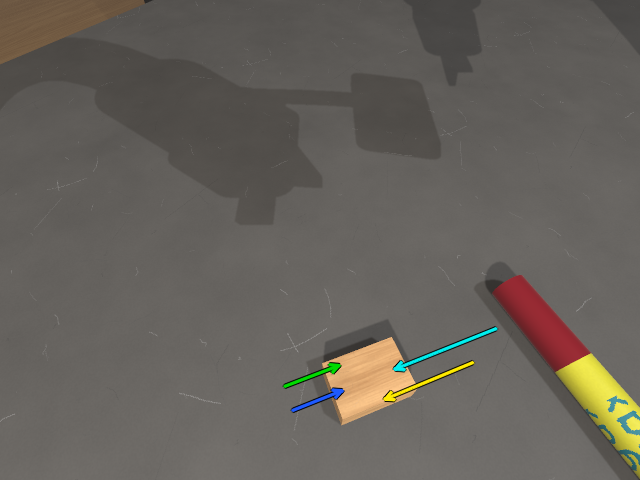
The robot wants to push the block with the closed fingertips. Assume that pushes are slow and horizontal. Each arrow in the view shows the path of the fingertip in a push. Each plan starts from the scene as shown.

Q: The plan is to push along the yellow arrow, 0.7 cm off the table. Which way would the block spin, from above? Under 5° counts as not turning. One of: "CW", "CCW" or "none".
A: CW

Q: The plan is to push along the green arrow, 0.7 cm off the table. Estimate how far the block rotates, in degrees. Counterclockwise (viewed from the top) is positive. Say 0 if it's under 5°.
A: -18
